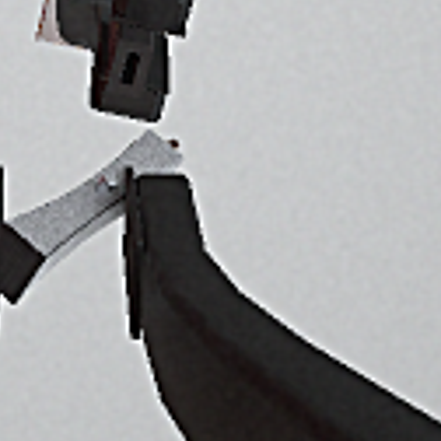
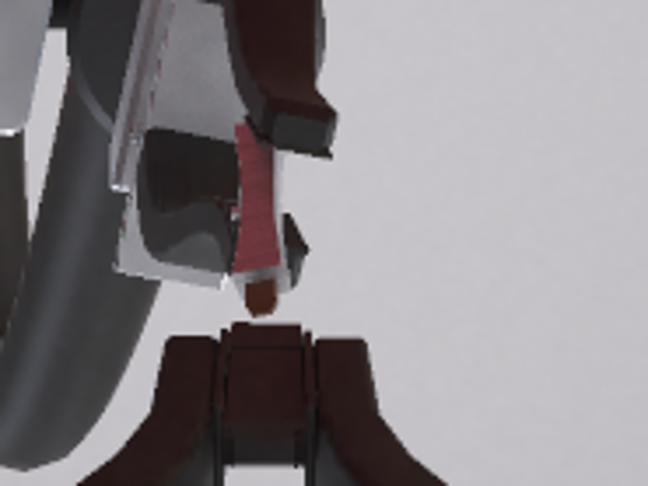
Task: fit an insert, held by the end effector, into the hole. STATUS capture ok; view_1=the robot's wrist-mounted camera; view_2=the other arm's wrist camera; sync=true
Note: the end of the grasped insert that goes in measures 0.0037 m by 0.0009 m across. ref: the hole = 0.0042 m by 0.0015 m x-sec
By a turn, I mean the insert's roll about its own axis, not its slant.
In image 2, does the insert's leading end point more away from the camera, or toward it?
Toward
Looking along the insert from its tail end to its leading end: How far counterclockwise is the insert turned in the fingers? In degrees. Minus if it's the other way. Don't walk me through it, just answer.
-31
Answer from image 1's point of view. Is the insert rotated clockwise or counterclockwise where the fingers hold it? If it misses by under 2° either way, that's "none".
Clockwise
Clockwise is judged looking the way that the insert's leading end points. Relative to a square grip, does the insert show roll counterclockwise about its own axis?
No
